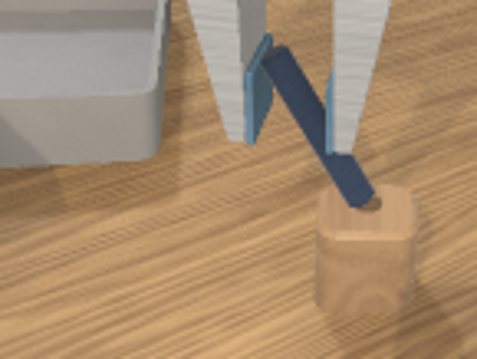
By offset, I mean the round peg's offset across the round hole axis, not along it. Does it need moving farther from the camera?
Yes.
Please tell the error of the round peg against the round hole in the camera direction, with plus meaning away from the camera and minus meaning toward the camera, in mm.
-8 mm
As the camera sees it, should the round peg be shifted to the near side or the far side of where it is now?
the far side
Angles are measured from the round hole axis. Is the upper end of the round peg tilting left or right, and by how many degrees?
Left, 30 degrees
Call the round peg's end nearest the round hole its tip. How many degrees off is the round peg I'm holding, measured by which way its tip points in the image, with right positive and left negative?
30°
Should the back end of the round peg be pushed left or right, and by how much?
Right, 30°
